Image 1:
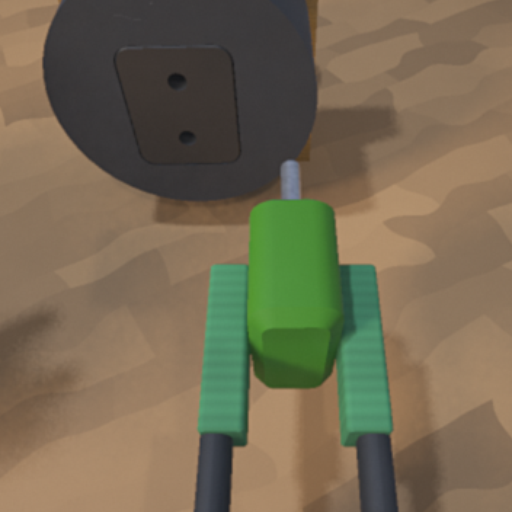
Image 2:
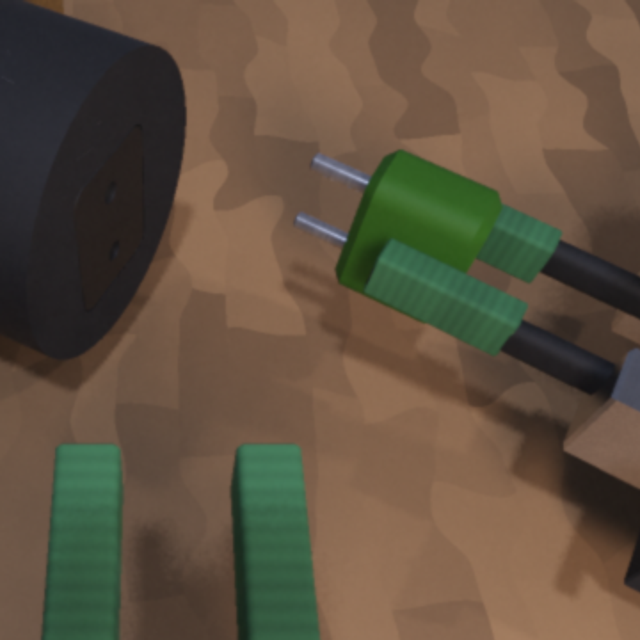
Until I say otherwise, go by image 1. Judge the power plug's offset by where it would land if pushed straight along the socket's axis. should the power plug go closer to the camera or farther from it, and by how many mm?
farther from the camera, 6.3 mm

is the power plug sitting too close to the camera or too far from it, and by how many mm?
too close to the camera, 6.3 mm

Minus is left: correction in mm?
-29.4 mm

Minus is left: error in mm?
29.4 mm

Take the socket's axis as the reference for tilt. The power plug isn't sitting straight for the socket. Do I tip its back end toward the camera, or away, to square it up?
Toward

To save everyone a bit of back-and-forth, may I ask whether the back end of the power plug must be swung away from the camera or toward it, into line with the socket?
Toward
